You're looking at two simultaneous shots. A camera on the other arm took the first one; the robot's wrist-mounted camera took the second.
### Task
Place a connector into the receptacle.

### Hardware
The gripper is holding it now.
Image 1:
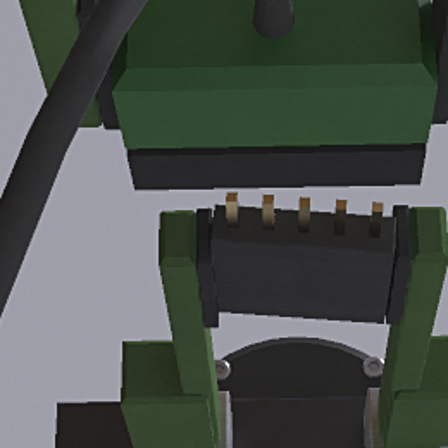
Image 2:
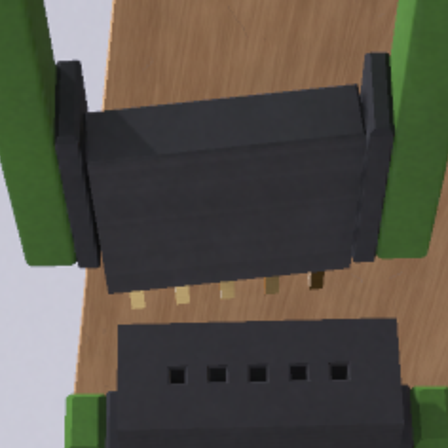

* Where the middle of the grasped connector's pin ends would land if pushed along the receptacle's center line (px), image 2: (229, 372)
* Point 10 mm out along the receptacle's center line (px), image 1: (277, 174)
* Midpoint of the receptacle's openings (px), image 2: (258, 373)
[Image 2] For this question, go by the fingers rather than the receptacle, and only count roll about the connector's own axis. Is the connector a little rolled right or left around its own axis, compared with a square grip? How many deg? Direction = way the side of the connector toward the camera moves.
6 deg right
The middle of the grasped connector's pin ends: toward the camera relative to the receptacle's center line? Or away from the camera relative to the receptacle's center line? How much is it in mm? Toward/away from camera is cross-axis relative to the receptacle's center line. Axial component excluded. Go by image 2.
0.2 mm away
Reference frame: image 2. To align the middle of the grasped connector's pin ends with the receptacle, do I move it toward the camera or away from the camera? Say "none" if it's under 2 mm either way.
none
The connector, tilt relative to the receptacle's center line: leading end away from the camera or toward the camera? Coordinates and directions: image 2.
Away
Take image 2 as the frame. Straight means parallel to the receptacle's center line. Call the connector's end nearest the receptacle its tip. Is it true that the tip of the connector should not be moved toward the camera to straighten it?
No
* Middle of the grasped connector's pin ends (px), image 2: (226, 293)
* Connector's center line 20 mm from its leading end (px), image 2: (224, 192)
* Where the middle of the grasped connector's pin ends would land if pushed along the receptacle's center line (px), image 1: (305, 132)
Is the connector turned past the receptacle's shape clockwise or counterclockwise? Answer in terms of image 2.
counterclockwise
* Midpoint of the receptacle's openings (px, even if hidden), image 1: (276, 134)
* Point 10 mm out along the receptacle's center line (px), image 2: (258, 331)
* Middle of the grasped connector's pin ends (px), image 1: (304, 201)
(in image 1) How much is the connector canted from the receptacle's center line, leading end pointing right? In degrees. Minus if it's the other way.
0
